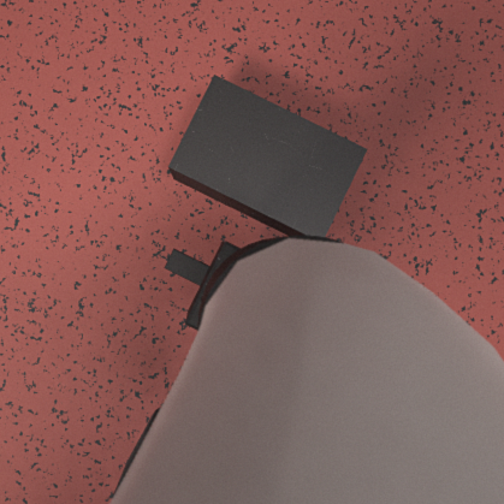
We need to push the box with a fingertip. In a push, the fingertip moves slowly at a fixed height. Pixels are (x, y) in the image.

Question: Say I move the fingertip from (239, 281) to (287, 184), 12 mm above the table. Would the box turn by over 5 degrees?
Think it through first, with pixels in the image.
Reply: In the image, it goes mostly up.
The center of mass is at (262, 165). Projected to the push's height, it's at (259, 169).
The push's line passes right of the center of mass.
Pushing up, right of the center of mass, turns it counterclockwise.
Answer: Yes
